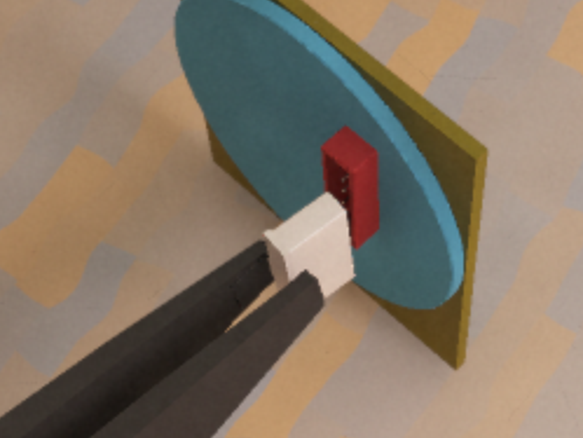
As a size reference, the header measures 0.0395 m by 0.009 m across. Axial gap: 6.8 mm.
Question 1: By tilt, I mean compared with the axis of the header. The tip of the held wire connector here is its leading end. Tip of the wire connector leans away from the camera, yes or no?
No
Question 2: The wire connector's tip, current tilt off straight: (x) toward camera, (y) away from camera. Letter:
x
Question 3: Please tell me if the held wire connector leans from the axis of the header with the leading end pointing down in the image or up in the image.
down
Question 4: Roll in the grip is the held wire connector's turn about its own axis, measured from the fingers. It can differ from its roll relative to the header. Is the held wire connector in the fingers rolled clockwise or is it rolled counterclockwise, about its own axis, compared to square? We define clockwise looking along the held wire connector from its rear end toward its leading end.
clockwise
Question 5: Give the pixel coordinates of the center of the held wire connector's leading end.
(341, 235)
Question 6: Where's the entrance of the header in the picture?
(339, 200)
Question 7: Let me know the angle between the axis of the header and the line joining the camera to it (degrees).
70°
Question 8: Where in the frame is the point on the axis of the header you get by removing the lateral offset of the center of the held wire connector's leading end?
(321, 215)
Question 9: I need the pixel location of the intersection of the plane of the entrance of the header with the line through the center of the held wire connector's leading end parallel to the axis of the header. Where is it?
(358, 220)
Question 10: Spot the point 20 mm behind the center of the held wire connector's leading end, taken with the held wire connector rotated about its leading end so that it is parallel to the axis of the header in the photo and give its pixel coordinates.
(290, 281)
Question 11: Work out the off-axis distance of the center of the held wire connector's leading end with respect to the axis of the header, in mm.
7.9 mm
